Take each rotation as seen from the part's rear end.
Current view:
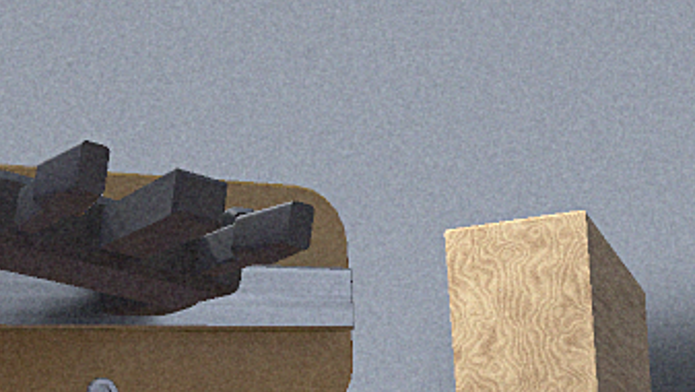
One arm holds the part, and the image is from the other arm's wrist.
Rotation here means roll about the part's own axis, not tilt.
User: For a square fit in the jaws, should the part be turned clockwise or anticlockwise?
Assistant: Clockwise
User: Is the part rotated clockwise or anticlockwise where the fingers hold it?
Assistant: Anticlockwise
